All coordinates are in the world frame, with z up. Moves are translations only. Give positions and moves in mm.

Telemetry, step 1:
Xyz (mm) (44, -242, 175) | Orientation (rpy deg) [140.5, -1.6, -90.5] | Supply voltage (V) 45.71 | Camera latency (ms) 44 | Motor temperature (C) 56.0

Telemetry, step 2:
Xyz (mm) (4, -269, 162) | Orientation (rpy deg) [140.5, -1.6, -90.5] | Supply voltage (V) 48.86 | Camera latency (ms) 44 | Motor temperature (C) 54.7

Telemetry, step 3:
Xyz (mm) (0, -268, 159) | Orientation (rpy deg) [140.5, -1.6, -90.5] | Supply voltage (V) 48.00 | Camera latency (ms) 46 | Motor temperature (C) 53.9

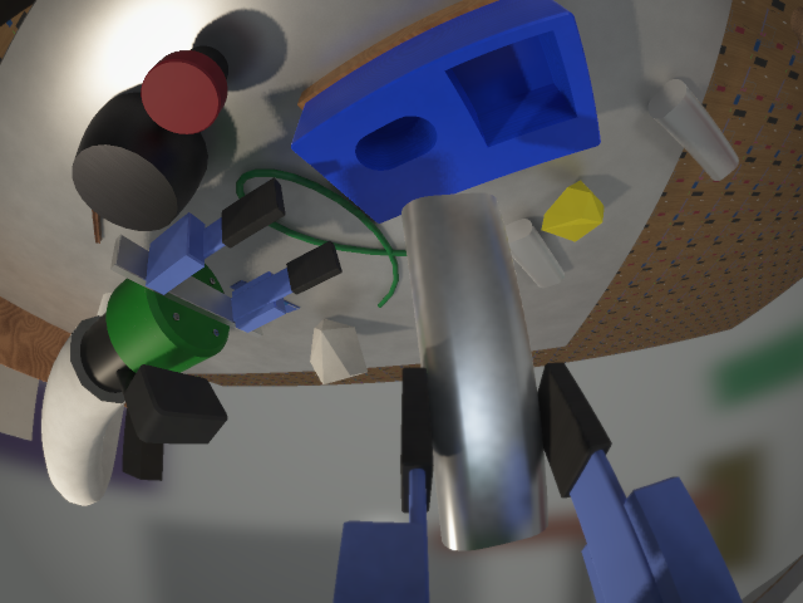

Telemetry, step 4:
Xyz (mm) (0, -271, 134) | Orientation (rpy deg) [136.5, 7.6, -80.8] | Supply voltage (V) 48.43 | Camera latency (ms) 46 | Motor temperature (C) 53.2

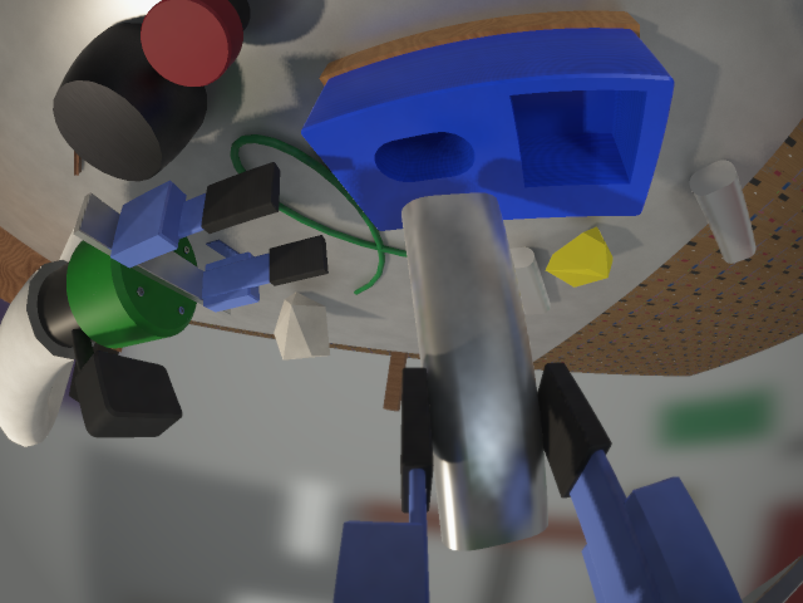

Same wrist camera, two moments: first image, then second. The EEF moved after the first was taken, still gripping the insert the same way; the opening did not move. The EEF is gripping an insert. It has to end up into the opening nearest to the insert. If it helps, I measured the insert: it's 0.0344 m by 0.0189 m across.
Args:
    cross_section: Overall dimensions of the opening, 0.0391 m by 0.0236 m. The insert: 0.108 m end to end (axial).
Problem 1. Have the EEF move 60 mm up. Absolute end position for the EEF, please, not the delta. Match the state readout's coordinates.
(0, -271, 194)

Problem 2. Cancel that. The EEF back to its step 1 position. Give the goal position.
(44, -242, 175)
